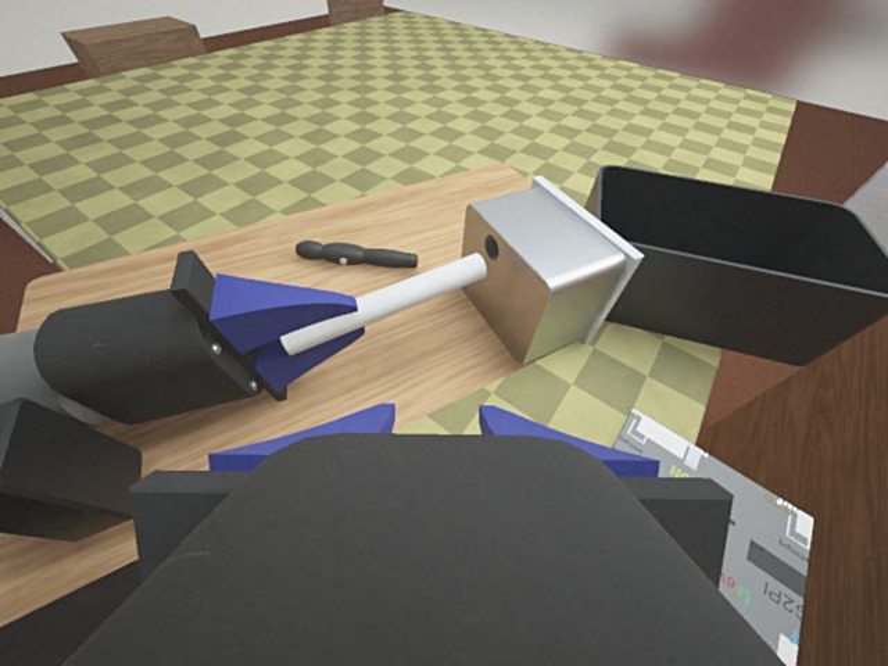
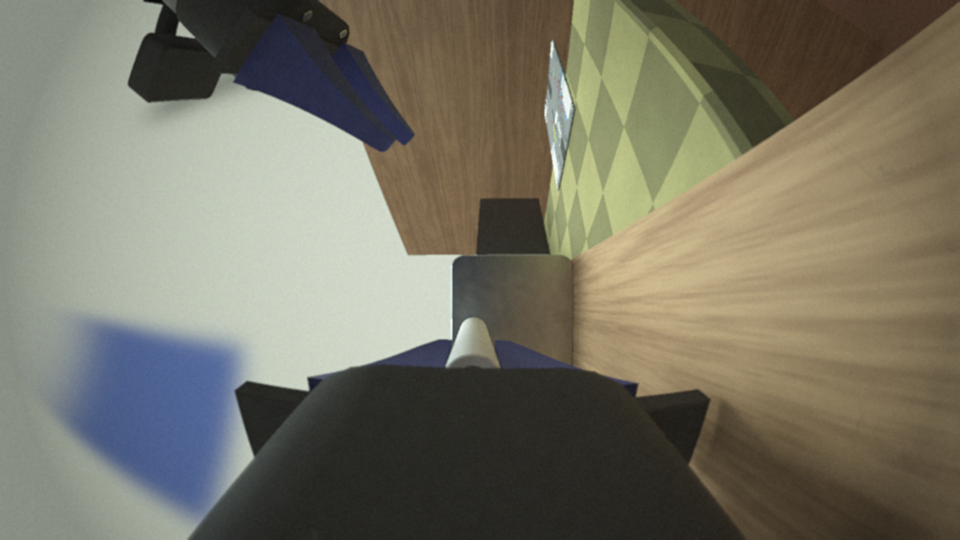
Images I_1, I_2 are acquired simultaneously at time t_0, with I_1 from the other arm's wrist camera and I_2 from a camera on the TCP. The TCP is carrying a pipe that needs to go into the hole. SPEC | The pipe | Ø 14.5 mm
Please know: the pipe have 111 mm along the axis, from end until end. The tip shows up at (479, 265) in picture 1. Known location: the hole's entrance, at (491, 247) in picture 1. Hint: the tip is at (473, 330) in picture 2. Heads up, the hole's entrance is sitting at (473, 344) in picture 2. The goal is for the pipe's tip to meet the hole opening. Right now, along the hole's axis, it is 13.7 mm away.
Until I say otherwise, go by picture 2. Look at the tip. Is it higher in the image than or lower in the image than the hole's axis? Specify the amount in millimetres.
higher, 9.7 mm
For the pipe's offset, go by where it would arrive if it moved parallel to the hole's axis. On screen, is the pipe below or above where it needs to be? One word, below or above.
above
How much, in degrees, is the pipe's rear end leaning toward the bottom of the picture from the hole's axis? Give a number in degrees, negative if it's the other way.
-0.2
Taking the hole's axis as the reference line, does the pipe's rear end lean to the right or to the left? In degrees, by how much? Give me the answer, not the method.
right, 3.9°
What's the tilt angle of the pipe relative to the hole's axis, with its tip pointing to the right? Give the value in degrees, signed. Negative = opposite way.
-3.9
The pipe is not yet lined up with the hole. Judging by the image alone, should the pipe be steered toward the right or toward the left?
Toward the left
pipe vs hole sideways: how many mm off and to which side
1.3 mm, right
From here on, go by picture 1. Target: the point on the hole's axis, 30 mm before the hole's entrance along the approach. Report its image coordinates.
(446, 261)
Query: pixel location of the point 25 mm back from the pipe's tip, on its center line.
(440, 281)
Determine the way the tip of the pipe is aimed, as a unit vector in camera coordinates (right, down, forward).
[0.89, -0.38, 0.26]
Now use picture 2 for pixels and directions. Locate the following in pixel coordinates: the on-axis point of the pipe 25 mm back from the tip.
(473, 336)
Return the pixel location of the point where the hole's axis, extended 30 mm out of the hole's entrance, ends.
(468, 353)
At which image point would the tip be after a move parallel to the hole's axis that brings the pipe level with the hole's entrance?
(475, 328)
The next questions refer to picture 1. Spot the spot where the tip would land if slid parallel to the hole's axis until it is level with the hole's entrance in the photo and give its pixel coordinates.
(500, 259)
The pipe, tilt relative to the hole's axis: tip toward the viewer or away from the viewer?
toward
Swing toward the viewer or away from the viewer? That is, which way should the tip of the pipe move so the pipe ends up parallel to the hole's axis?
away
